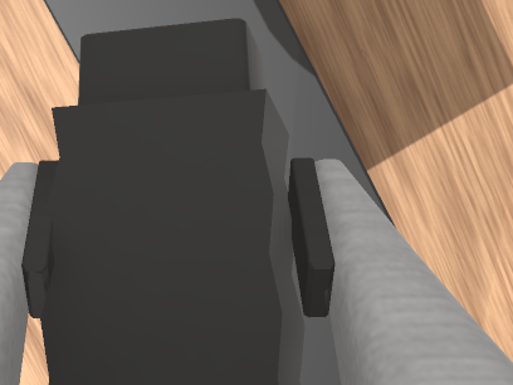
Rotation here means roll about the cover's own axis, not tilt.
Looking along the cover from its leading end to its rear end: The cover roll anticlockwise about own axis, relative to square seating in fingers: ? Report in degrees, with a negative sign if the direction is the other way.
-14
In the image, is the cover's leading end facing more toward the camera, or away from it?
away
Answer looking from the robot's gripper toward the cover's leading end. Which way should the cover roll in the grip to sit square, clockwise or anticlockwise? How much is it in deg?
clockwise, 14°
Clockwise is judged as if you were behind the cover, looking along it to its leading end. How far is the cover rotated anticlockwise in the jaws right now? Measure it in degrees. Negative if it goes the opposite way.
14
